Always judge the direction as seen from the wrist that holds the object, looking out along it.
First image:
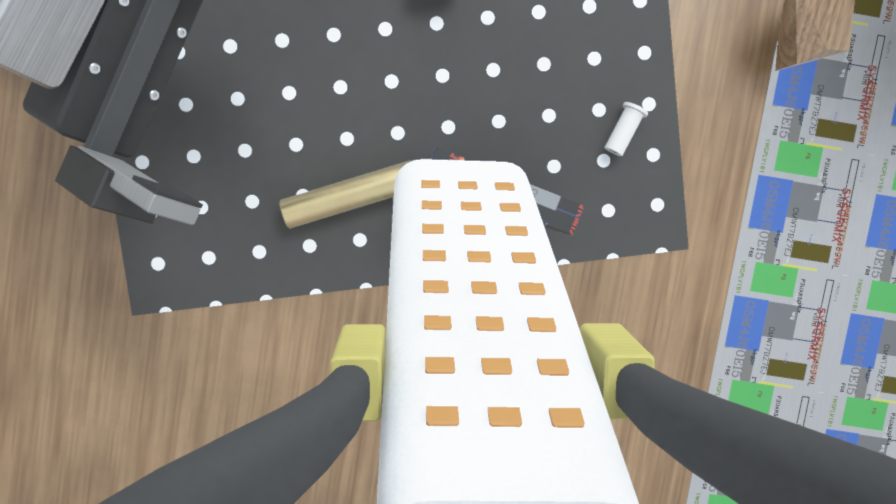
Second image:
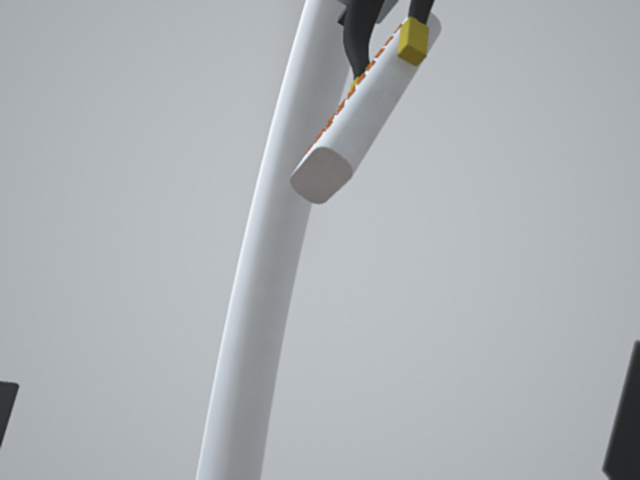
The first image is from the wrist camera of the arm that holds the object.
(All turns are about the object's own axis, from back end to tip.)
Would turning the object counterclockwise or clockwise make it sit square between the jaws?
counterclockwise
